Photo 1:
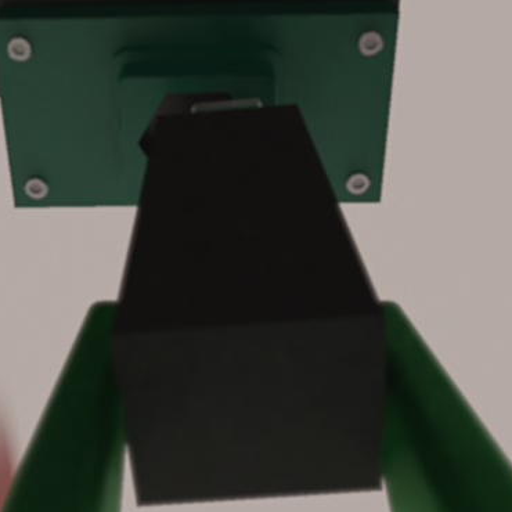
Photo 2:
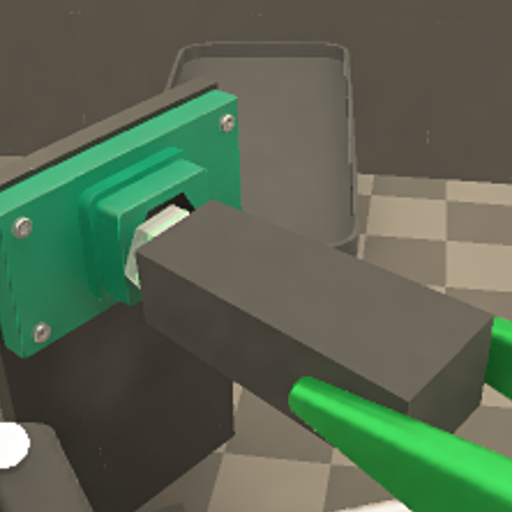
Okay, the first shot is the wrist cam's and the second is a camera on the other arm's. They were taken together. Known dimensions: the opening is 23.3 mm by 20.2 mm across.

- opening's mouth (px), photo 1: x=198, y=143
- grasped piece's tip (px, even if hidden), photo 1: x=229, y=149
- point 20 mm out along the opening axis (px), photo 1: x=198, y=189
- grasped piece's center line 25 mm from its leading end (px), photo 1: x=234, y=206
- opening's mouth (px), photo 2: x=168, y=237
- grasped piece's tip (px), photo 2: x=157, y=249
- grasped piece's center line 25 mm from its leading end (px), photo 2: x=235, y=290
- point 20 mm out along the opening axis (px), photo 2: x=229, y=266
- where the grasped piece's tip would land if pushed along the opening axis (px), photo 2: x=150, y=245
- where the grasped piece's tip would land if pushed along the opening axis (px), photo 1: x=229, y=144
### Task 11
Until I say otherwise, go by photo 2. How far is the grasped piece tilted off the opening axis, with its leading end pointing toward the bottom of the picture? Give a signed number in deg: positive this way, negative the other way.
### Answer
-1
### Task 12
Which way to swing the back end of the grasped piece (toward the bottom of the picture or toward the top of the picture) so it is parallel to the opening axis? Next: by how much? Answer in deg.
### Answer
up, 1 degree
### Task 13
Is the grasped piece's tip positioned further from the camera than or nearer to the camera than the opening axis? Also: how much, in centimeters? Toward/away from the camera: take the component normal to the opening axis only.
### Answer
nearer, 0.46 cm
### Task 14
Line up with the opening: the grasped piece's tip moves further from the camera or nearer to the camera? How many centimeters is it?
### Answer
further, 0.46 cm
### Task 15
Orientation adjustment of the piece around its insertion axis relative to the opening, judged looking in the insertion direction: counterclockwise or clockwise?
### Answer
clockwise
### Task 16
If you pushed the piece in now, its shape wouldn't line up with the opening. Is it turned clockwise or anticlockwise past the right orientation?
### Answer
It's turned anticlockwise past it.
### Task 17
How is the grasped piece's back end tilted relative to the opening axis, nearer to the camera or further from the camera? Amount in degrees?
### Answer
further, 1 degree
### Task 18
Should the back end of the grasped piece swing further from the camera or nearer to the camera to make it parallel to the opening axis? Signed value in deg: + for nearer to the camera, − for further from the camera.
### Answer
1
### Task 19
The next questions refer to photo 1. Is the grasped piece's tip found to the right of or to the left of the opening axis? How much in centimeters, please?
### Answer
right, 0.59 cm
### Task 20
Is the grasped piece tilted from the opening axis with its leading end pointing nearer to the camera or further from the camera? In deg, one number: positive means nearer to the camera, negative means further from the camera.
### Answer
-2
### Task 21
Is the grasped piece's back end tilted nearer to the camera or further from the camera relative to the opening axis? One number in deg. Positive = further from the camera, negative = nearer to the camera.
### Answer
-2
